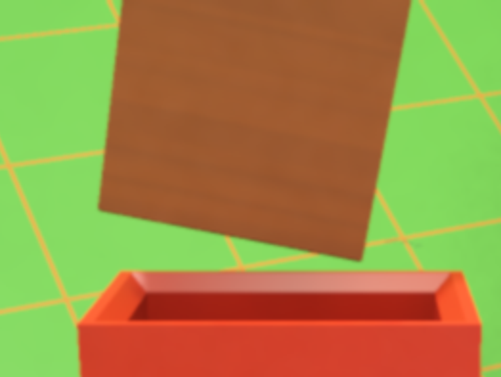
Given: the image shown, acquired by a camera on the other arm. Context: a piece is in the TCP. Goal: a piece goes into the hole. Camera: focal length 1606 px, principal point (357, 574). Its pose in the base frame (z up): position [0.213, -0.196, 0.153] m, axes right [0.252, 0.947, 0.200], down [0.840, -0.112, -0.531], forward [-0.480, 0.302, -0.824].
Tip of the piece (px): (240, 216)
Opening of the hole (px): (285, 295)
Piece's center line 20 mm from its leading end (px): (271, 14)
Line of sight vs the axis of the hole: 80°
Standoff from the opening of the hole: 5.8 mm

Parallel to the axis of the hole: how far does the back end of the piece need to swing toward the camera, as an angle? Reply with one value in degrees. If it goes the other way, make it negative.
-6

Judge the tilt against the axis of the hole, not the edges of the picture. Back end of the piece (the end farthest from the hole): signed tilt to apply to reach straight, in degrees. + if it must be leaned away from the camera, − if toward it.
6°

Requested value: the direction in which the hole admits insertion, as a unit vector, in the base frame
[0.62, 0.00, -0.78]

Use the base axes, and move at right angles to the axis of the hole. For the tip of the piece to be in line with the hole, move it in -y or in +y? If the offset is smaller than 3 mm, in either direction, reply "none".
none

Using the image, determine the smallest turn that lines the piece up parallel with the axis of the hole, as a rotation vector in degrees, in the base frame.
[7, -8, 5]

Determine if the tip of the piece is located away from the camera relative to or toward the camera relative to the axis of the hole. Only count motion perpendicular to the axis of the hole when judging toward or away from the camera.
Away

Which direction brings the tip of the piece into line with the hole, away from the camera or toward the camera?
Toward

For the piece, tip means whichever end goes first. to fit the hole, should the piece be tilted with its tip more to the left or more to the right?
right

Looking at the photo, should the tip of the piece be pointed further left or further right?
It should be pointed further right.

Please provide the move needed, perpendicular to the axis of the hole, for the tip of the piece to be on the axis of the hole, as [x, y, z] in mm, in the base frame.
[10.6, 0.8, 8.4]

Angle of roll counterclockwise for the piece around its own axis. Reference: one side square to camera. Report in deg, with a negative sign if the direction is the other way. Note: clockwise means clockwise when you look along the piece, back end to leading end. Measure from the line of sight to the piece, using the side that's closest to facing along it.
-4

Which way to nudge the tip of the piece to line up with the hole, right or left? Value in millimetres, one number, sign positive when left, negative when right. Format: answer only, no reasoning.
-4.4

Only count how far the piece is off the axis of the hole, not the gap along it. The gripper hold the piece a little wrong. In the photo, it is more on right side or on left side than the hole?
Left side

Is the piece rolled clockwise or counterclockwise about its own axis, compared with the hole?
Clockwise
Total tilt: 12°
